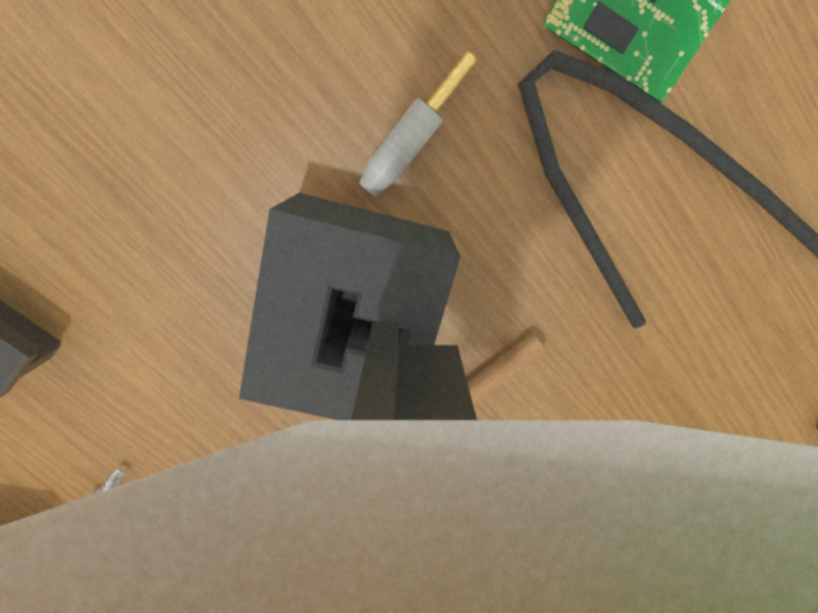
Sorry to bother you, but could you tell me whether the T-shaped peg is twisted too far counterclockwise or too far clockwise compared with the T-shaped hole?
Counterclockwise
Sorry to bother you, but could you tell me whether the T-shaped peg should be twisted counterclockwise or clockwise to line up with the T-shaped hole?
Clockwise
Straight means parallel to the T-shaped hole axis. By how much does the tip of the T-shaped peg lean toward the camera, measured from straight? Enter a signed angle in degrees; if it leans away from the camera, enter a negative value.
-2°
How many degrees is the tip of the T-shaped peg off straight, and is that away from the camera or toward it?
2°, away from the camera
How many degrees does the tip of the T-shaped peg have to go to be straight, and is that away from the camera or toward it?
2°, toward the camera
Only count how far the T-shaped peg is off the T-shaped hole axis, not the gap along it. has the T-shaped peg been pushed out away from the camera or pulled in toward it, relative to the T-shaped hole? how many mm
pushed out away from the camera, 2.0 mm
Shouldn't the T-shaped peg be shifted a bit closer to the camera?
Yes
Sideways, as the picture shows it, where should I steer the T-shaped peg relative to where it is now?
Further left
